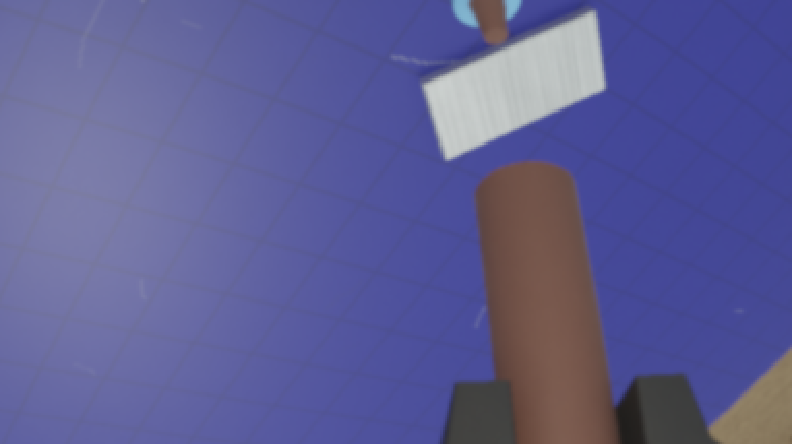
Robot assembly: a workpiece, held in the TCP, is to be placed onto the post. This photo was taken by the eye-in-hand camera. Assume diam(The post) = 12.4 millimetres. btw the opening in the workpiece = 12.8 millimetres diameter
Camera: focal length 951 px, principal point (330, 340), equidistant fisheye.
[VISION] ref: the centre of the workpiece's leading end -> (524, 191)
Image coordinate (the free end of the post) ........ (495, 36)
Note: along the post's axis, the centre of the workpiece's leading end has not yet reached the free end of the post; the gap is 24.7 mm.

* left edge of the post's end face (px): (484, 39)
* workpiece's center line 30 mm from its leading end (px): (551, 373)
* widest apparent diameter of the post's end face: 23 px
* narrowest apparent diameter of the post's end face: 16 px
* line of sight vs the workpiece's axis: 55.1°
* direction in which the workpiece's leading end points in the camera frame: [-0.02, -0.89, 0.45]
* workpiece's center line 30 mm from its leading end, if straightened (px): (561, 372)
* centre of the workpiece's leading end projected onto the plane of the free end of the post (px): (496, 70)

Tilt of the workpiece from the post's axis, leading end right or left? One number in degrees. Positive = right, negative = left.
2.6

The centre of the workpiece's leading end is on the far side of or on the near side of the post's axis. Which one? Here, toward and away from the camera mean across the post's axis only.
far side

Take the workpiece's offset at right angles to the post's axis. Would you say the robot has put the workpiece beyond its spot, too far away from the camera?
Yes
